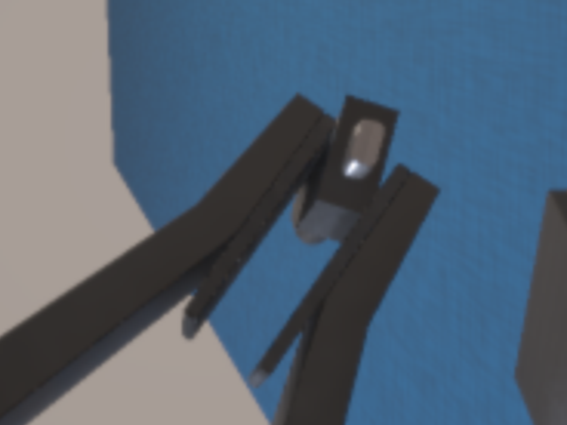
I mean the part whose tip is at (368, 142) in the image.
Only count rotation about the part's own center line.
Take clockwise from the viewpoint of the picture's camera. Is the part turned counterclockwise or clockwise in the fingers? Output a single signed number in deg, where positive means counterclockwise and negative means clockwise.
18.7

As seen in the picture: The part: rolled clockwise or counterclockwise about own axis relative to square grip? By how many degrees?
counterclockwise, 18.7°

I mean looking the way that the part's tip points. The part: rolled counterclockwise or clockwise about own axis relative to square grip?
clockwise
